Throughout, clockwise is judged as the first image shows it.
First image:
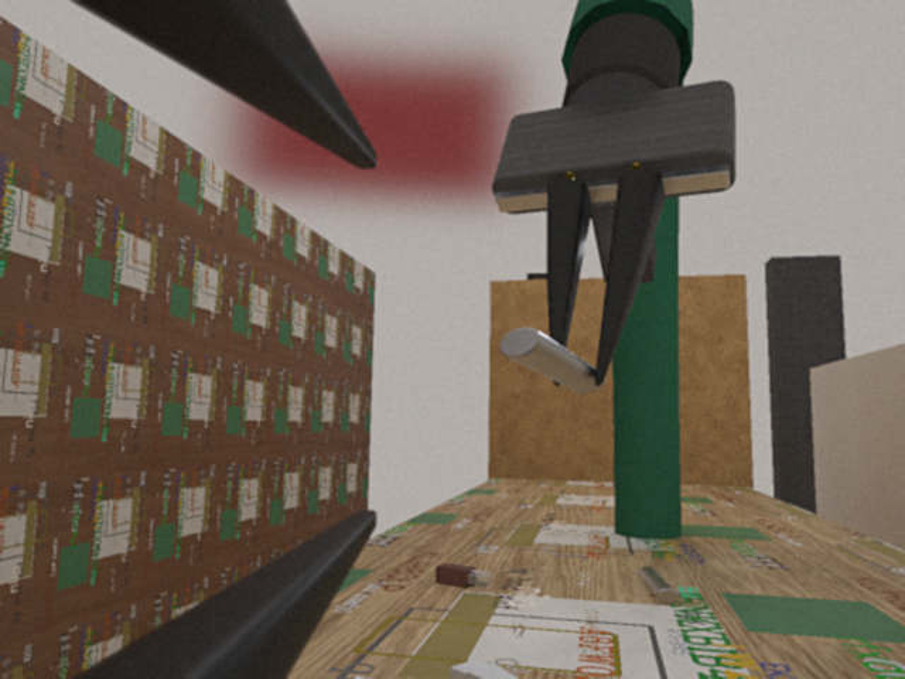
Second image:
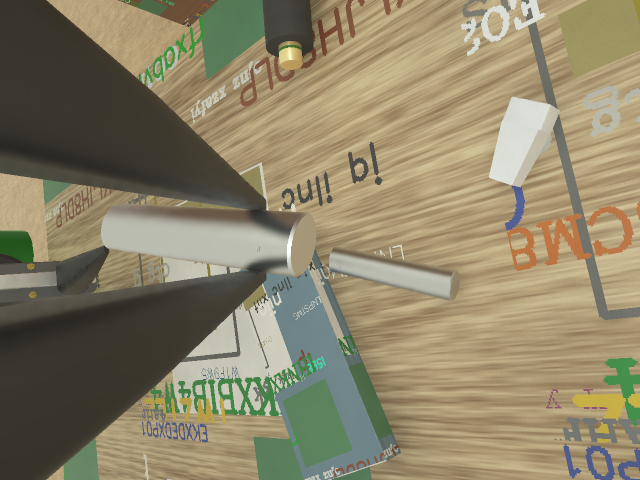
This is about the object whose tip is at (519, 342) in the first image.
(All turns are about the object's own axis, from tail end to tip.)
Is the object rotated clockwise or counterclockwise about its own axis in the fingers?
counterclockwise
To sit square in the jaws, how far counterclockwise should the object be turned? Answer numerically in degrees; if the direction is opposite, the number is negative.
-15
